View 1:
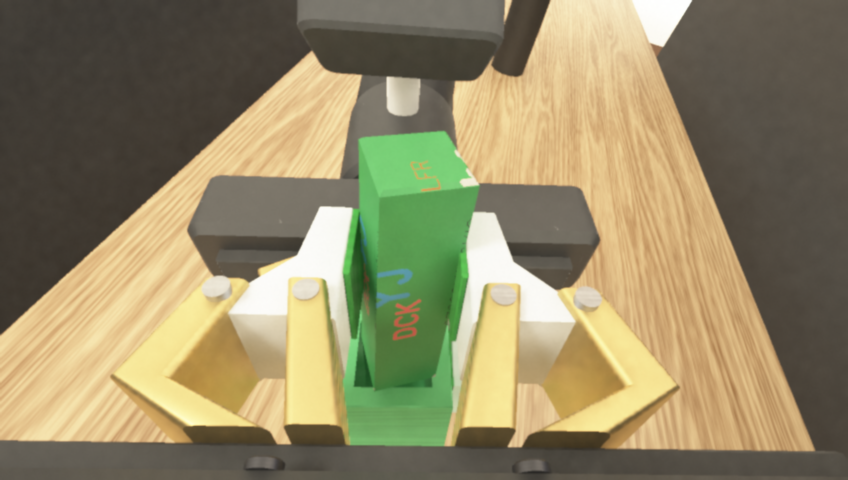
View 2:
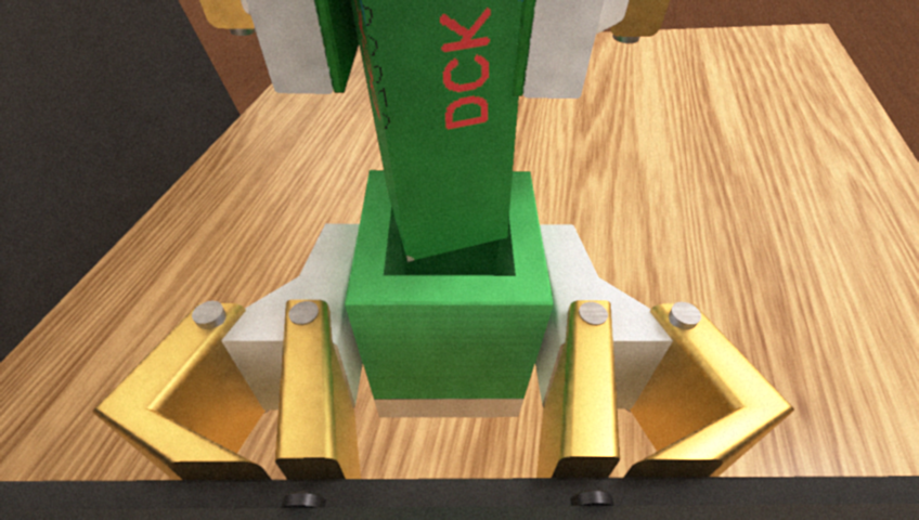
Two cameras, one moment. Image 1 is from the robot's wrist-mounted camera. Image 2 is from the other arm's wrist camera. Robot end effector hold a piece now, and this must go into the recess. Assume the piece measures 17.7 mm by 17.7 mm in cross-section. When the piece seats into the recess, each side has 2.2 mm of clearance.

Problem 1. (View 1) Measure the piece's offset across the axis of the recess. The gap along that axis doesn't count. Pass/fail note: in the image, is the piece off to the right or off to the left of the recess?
Off to the right
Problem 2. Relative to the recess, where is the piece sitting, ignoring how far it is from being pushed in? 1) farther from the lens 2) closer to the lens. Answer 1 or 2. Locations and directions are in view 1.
2
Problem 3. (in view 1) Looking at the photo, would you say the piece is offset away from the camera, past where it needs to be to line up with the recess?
No
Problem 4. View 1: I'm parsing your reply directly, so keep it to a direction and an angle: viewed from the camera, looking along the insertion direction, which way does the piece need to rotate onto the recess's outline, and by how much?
clockwise 16°
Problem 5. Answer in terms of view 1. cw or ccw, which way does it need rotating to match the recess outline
cw
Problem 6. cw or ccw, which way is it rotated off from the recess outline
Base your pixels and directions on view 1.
ccw
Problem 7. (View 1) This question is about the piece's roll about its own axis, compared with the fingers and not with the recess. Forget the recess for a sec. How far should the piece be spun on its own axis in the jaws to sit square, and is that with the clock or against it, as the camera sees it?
17 degrees with the clock
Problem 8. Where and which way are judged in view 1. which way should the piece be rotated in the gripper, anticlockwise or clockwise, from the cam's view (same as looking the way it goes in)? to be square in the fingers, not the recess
clockwise
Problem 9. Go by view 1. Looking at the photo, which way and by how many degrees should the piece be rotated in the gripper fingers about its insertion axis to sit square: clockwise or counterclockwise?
clockwise, 17°
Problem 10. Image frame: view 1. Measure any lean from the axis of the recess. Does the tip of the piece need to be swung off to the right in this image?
Yes.
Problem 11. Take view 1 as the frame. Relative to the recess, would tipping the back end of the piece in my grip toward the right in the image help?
No
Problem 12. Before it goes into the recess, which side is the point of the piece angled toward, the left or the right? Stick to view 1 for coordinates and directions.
It's angled toward the left.
